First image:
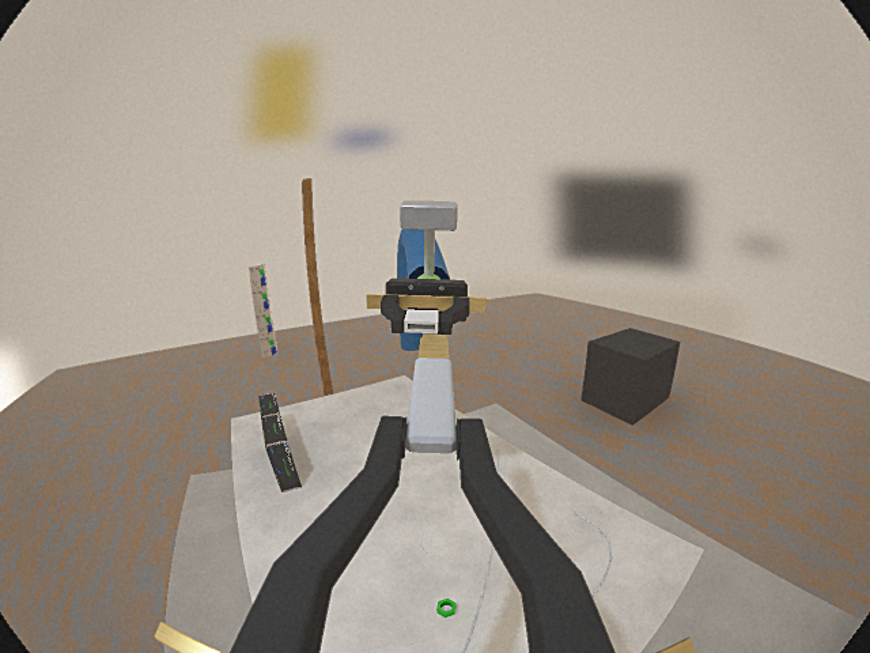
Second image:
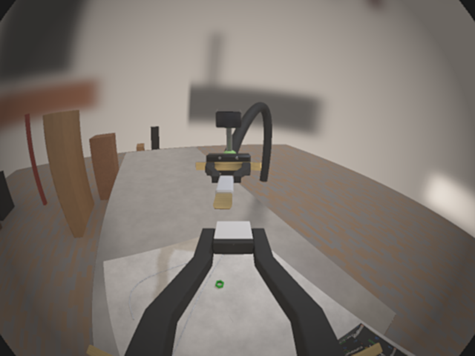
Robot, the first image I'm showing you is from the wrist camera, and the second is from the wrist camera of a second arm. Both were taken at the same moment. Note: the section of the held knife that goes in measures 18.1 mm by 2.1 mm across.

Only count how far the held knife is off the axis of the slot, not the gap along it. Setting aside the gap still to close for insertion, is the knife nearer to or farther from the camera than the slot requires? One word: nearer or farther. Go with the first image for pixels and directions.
nearer

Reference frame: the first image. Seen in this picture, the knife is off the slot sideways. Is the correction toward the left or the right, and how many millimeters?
Toward the left, 10 mm

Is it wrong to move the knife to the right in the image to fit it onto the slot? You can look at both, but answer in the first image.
Yes

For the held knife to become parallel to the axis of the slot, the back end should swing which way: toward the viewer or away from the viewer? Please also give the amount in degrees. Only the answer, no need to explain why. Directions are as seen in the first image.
0 degrees
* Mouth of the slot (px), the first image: (421, 327)
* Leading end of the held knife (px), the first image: (434, 335)
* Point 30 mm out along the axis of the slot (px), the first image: (418, 344)
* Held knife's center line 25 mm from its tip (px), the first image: (433, 352)
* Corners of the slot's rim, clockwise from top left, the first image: (407, 324), (434, 324), (434, 330), (407, 329)
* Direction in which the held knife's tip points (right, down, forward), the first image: [0.01, -0.39, 0.92]
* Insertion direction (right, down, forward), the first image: [0.01, -0.39, 0.92]
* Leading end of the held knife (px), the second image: (222, 208)
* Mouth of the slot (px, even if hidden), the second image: (233, 226)
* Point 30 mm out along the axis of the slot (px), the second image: (233, 210)
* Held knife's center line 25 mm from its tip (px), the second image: (223, 198)
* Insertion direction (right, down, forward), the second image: [0.02, 0.25, -0.97]
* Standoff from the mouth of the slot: 24 mm
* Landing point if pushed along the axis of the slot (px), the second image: (220, 221)
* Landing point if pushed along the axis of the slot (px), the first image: (434, 322)
